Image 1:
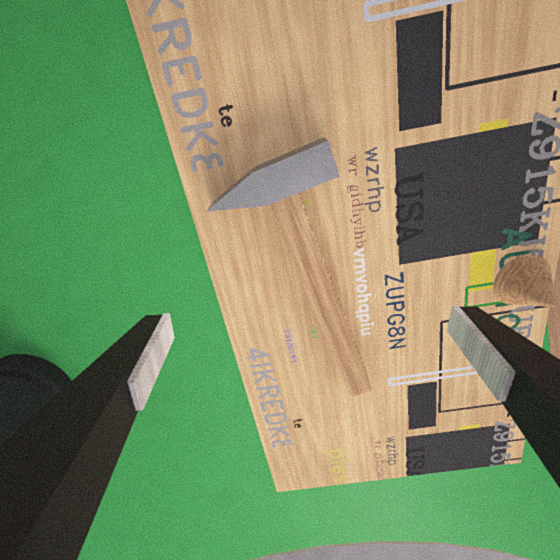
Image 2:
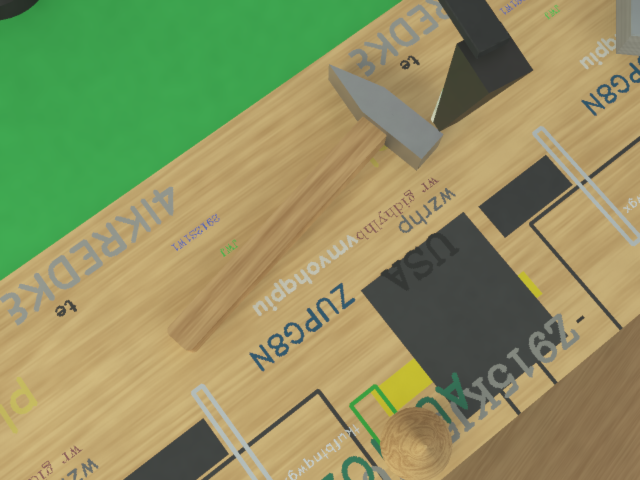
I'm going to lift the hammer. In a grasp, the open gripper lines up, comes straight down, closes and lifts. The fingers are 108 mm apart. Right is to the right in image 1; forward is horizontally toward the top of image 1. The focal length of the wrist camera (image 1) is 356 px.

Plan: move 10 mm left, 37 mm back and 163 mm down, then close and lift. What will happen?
It swings in the fingers, since they grip too far from its center of mass.

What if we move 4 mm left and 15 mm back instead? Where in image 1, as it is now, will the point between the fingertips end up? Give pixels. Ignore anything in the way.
(297, 353)

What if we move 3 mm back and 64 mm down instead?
(300, 262)

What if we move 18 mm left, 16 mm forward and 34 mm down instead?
(265, 251)

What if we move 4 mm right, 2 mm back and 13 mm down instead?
(316, 308)
